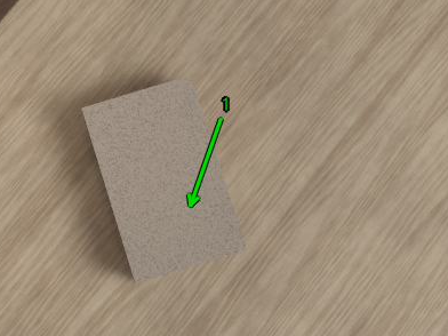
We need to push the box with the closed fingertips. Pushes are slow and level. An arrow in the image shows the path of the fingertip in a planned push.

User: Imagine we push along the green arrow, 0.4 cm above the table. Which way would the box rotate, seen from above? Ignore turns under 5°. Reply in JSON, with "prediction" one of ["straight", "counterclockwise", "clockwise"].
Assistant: {"prediction": "clockwise"}
